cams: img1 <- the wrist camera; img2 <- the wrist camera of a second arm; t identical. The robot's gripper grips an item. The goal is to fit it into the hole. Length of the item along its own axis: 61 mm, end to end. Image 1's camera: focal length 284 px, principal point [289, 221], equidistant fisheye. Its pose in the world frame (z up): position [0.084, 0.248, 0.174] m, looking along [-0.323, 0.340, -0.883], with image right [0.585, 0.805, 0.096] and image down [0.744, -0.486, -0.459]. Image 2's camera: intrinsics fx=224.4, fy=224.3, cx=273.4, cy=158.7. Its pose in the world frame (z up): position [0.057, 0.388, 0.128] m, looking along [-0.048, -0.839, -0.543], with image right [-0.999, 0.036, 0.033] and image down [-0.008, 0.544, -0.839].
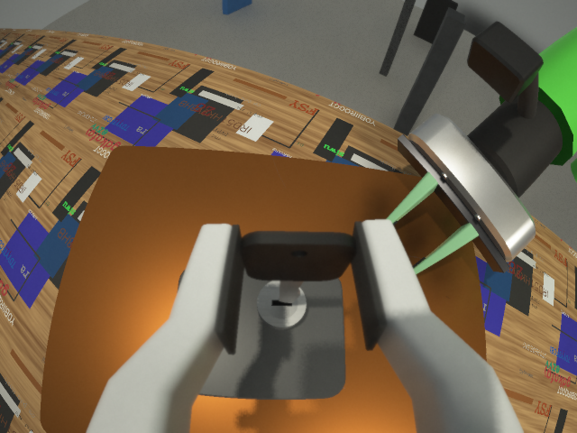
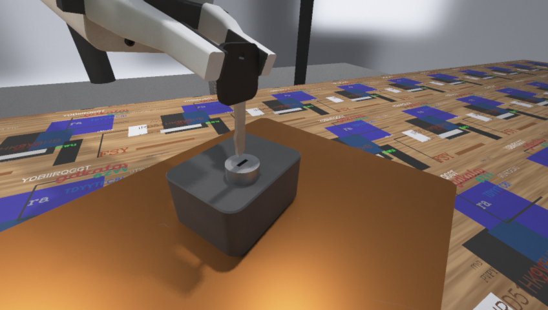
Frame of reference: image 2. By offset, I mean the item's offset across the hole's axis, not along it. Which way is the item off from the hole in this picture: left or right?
left

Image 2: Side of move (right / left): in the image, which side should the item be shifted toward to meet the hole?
Right

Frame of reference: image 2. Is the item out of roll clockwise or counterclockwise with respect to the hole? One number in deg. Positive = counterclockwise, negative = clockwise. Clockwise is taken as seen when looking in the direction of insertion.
0

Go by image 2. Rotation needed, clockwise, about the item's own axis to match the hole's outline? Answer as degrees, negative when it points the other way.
0

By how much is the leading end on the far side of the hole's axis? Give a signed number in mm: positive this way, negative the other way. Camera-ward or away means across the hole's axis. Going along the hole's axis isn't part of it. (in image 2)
-1.9

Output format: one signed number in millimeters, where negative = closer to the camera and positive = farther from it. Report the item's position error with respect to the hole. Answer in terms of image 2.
-1.9

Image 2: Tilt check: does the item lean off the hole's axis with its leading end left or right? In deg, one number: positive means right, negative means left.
-3

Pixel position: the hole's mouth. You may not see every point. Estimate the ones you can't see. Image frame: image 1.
[281, 303]

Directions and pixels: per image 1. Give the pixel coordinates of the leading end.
[289, 300]

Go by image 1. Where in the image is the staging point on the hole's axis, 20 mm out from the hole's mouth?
[285, 293]

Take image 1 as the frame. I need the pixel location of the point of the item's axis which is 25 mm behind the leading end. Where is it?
[292, 283]

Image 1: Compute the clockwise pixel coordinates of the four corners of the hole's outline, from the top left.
[271, 299], [291, 300], [291, 306], [271, 305]

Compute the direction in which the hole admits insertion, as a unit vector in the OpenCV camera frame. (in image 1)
[-0.10, 0.46, 0.88]

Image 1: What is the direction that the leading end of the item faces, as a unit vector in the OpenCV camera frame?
[-0.04, 0.48, 0.87]

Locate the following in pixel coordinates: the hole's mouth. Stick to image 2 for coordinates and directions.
[242, 162]

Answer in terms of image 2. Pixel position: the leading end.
[238, 155]

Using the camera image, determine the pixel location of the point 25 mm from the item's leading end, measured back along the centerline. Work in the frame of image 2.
[239, 116]

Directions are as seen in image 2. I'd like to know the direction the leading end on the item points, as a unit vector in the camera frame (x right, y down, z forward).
[-0.08, 0.85, 0.52]

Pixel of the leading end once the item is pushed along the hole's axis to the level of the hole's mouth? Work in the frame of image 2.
[239, 164]

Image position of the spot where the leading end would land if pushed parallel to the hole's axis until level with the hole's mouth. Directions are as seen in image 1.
[287, 303]
